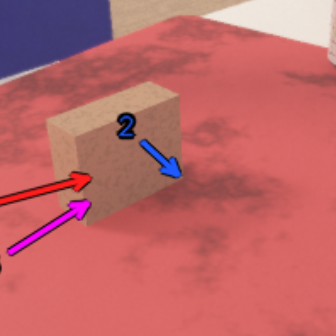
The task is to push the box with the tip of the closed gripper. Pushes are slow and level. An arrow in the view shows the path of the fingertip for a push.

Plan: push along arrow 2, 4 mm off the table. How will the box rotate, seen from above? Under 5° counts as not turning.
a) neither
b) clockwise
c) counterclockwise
b
